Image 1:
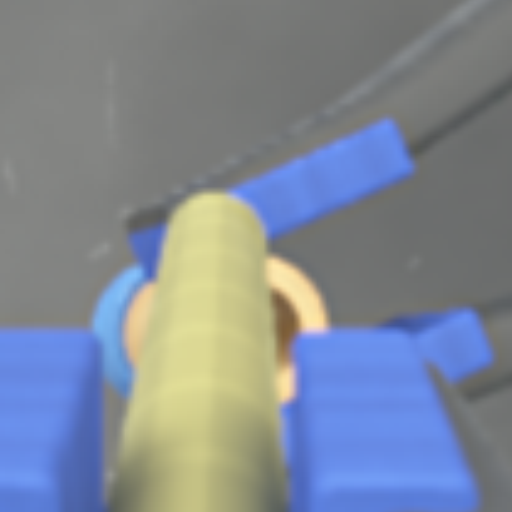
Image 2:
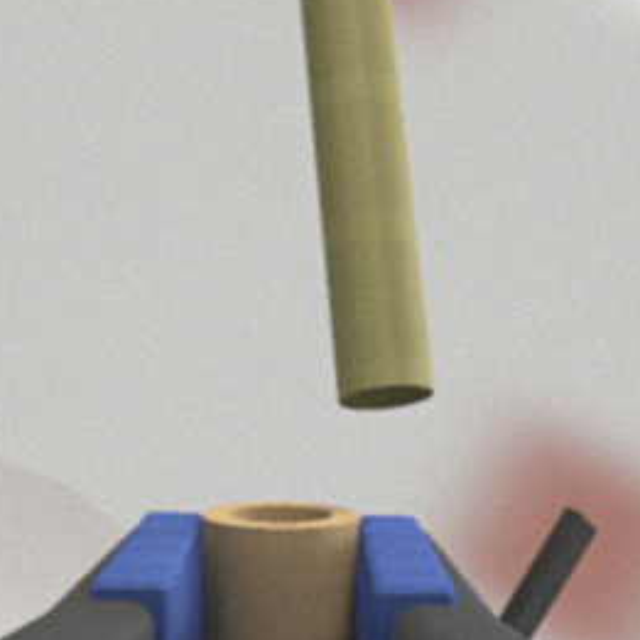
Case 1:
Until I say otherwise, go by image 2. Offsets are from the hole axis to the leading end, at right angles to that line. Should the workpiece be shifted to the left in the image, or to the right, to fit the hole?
It should be shifted to the left.
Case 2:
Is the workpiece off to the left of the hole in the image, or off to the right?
It's off to the right.
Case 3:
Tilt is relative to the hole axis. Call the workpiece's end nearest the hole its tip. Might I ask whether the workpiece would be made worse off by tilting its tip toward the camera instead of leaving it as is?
Yes
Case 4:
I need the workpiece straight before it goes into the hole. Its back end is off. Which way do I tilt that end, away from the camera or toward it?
Toward the camera.
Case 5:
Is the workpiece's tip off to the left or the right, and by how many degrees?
The right, 6°
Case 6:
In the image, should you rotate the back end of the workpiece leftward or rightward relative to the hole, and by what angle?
Rightward, 6°
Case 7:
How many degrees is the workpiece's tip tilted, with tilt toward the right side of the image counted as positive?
6°
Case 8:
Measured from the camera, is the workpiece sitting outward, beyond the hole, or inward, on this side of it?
Outward
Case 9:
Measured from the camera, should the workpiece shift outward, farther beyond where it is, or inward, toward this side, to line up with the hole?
Inward
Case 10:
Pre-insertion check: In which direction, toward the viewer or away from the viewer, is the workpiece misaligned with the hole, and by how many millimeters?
Away from the viewer, 3.1 mm
